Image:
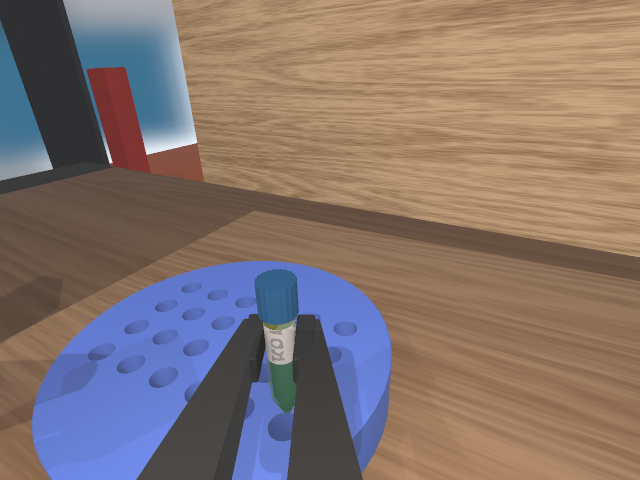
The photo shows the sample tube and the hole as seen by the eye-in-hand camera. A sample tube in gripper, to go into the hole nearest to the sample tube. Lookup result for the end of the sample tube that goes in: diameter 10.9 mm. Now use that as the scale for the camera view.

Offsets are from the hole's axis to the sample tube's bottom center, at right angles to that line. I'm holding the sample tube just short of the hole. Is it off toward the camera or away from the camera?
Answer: It's off away from the camera.
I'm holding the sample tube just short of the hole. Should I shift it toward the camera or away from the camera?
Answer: I should shift it toward the camera.
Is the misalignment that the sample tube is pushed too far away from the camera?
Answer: Yes
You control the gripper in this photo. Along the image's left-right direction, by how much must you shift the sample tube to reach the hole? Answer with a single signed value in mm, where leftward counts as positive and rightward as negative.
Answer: +1.9 mm
